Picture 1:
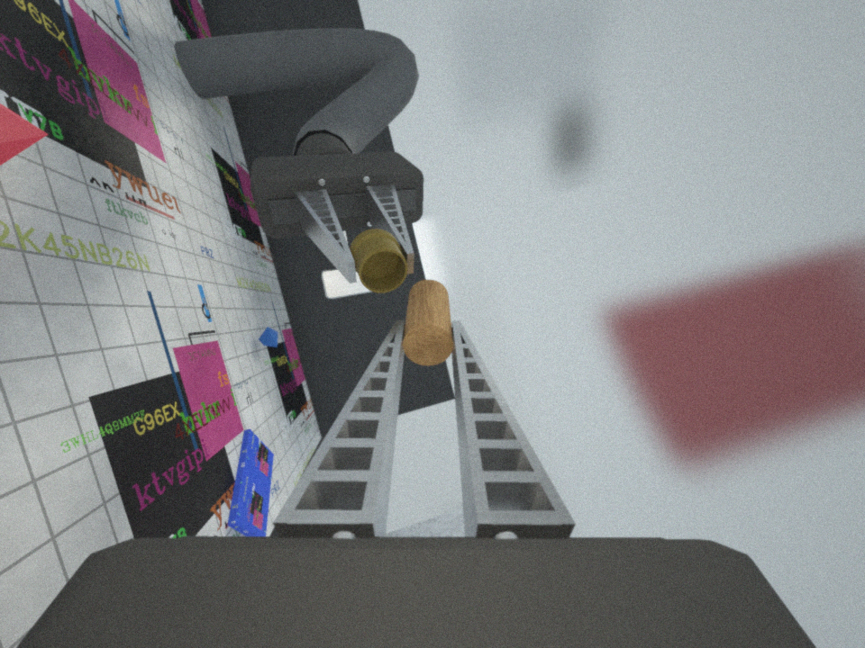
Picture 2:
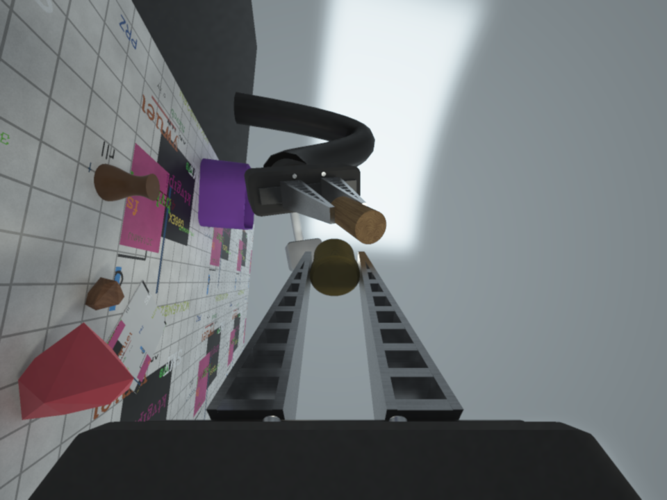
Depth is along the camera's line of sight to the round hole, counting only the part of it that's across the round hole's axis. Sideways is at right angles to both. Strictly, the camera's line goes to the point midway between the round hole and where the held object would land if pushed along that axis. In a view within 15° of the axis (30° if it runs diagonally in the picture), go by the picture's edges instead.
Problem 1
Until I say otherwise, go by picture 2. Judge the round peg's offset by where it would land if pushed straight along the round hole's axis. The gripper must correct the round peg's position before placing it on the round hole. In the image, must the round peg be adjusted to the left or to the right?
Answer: To the left
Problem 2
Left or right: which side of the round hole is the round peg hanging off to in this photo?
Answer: right
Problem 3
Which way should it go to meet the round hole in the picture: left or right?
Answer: Left
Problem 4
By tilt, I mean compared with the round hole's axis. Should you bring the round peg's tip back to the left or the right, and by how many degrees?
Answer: The left, 21°
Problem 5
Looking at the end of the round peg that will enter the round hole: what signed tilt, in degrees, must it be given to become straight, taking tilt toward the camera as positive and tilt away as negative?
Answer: -4°
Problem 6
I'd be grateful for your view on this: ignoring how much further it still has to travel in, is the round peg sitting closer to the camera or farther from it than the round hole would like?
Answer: closer
